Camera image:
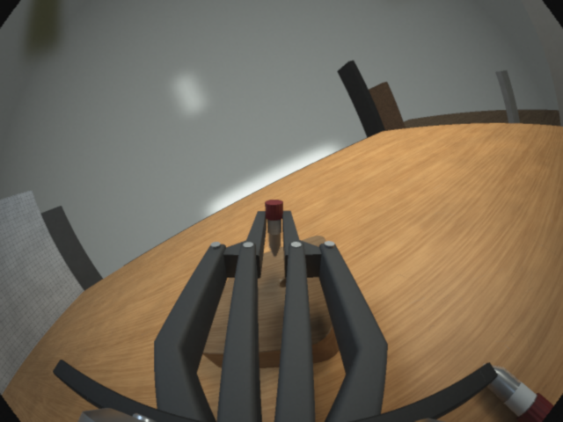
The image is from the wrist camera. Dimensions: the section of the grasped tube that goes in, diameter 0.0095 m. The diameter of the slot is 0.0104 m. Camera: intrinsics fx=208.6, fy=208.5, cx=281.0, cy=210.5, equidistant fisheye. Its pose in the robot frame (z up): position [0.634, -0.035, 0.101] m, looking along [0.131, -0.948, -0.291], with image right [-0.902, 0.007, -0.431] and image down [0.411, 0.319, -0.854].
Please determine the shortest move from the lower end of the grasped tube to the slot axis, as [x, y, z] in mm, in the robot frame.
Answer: [-2.5, 16.3, 0.0]
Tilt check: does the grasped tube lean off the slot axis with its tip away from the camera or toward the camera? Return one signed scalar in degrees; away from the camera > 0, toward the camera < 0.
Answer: 9
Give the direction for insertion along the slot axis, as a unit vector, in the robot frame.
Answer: [0.00, 0.00, -1.00]
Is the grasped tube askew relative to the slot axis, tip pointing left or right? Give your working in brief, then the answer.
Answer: Tip at (275, 256)
30 mm back along its center line: (274, 218)
If it were straight, that would be at (255, 221)
The difference has a component of 18.1 px right
At about 1.5 px/mm, that's 18.1 / 1.5 = 12.1 mm
Its upper end leans asin(12.1 / 30) = 24° that way, so its tip points left
Answer: left
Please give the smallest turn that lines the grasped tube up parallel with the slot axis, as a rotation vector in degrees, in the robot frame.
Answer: [2, 25, 0]
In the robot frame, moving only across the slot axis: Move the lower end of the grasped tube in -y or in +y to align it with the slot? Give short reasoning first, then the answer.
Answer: Move right ≈ -2.2 mm, along [-0.96, -0.28, 0.00]
Move away from the camera ≈ -16.3 mm, along [0.28, -0.96, 0.00]
y: -2.2 × -0.28 + -16.3 × -0.96 = 16.3 mm
Answer: +y
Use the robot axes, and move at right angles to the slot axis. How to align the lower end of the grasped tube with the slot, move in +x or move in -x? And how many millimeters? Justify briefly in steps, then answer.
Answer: Move right ≈ -2.2 mm, along [-0.96, -0.28, 0.00]
Move away from the camera ≈ -16.3 mm, along [0.28, -0.96, 0.00]
x: -2.2 × -0.96 + -16.3 × 0.28 = -2.5 mm
Answer: 2.5 mm -x
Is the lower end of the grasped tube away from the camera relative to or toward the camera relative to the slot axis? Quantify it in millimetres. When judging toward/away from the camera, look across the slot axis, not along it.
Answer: 16.3 mm away
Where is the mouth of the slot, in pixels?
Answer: (285, 281)
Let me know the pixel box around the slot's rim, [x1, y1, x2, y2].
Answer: [279, 275, 292, 286]
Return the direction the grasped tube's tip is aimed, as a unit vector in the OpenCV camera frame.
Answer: [0.00, 0.94, 0.34]
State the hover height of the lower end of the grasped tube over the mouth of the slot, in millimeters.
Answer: 12.2
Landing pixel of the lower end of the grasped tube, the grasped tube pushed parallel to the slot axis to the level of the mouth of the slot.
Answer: (282, 269)
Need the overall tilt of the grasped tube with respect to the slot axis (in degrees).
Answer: 25
